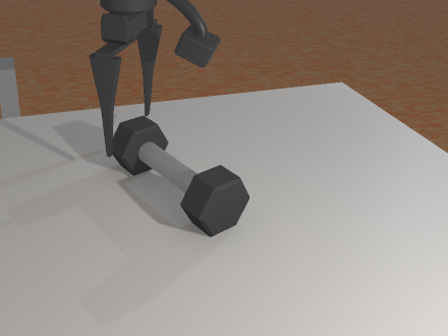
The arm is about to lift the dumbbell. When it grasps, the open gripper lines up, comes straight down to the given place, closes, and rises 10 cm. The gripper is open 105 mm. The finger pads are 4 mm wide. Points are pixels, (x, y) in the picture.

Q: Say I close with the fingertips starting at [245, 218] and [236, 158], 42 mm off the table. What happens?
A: It slips out as the fingers close.
